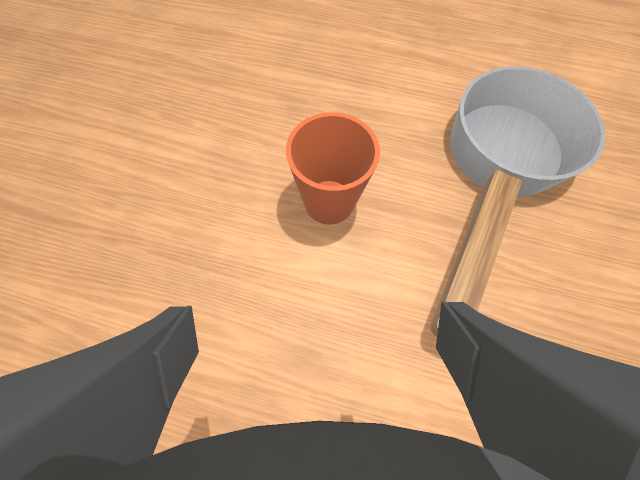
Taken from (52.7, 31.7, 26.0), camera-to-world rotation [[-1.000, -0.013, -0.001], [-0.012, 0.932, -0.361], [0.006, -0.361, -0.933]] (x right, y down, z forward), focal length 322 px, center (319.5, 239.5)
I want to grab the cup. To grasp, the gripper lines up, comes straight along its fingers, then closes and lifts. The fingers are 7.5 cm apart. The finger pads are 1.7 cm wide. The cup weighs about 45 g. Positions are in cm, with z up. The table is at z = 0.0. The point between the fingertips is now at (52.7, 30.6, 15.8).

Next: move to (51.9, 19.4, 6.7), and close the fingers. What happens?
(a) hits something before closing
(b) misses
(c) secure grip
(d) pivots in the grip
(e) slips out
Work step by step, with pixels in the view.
Open fingertips: (277, 176) and (384, 175)
Their height above the table: 6.7 cm
Way in: clear.
The fingers overlap it by 1.8 cm from their tips.
Width at the pads: 5.9 cm
Once gripped, the pads press on it about 20° from head-on.
Weight: about 45 g
Center of mass: (330, 180)
The pads can hold that.
Answer: c
